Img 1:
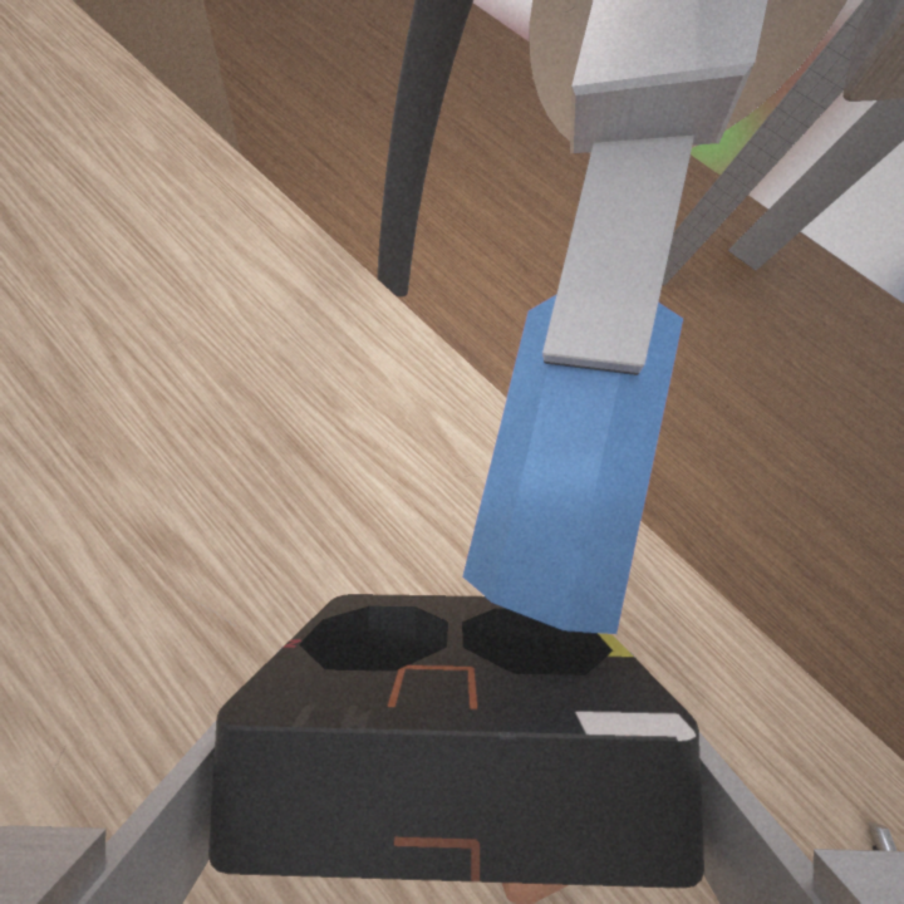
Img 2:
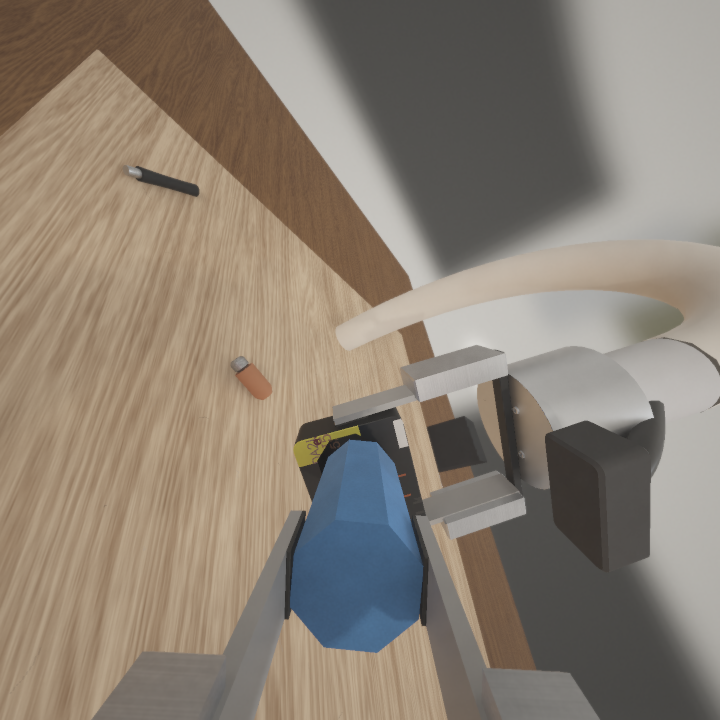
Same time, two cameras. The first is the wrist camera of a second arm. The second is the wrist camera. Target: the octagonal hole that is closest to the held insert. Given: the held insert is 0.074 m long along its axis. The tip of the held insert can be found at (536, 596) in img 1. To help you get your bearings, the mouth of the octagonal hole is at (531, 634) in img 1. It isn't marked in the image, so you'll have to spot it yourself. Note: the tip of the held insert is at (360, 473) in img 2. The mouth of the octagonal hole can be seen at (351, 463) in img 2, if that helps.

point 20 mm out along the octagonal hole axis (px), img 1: (530, 560)
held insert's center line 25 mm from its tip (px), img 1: (558, 502)
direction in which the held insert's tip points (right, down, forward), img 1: [-0.25, 0.97, -0.08]
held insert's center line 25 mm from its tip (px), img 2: (359, 497)
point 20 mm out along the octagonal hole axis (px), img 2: (352, 486)
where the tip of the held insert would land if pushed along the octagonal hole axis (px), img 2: (358, 461)
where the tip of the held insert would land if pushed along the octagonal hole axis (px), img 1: (537, 643)
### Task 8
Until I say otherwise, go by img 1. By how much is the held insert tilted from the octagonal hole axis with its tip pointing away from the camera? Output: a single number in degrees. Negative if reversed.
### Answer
-4
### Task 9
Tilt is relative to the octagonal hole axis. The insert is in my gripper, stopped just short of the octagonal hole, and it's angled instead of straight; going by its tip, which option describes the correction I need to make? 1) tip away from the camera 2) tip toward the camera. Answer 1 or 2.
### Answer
1
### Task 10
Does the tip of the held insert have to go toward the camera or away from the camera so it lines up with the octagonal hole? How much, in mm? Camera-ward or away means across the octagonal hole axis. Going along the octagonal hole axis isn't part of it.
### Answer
5 mm away
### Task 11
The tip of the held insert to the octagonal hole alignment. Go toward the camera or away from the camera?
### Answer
away
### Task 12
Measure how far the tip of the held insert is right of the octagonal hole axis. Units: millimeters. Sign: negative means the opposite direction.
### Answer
1
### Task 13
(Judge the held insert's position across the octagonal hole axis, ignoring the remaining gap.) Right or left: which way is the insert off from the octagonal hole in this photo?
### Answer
It's off to the right.
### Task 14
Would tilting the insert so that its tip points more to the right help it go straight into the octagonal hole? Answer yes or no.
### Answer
yes
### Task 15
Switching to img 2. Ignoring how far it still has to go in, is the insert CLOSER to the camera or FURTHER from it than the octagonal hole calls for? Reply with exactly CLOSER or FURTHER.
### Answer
CLOSER
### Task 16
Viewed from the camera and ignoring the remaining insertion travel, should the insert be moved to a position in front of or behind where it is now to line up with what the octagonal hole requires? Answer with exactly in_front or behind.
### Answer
behind
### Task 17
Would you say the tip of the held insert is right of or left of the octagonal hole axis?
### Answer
right
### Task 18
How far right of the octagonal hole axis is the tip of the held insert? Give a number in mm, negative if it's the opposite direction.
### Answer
5
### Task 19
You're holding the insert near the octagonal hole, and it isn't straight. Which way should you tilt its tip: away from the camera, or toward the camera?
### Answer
toward
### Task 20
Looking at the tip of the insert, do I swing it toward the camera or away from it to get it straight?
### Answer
Toward
